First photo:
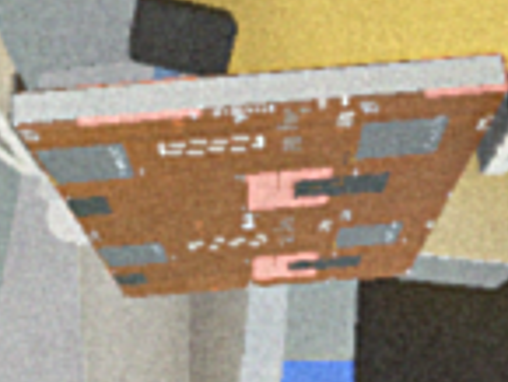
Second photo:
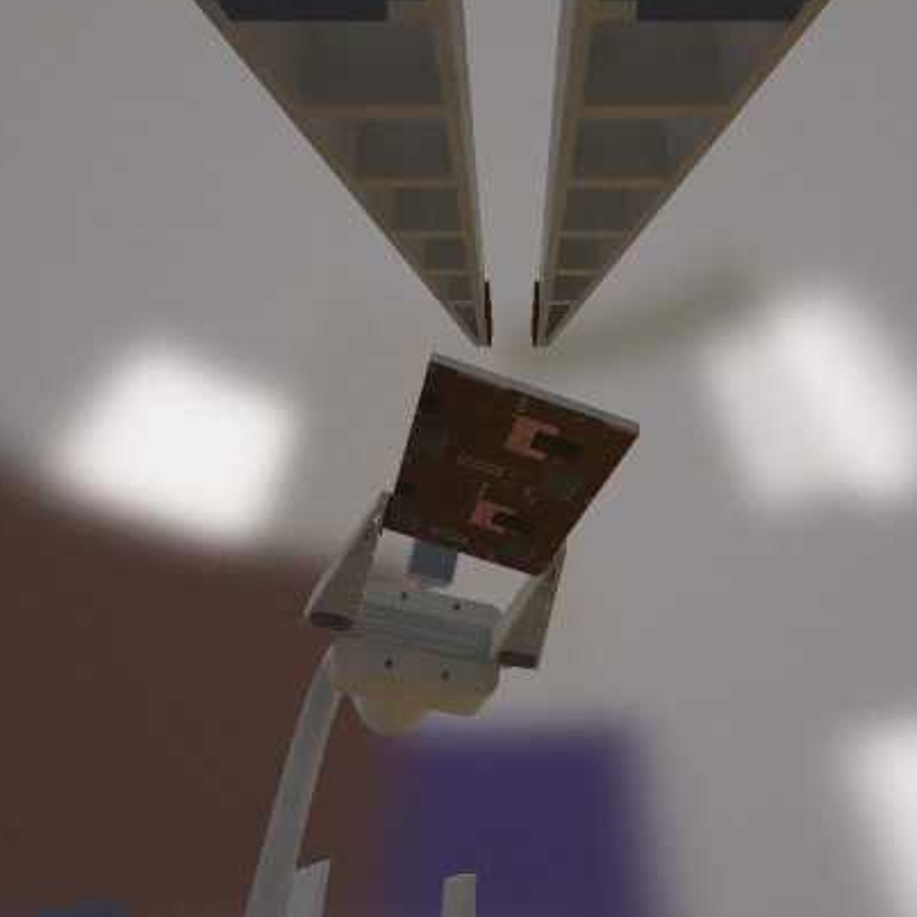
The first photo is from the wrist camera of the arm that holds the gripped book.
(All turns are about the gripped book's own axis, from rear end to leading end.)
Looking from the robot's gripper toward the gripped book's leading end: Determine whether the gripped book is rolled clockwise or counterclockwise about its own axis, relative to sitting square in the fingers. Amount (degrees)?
Counterclockwise, 5°
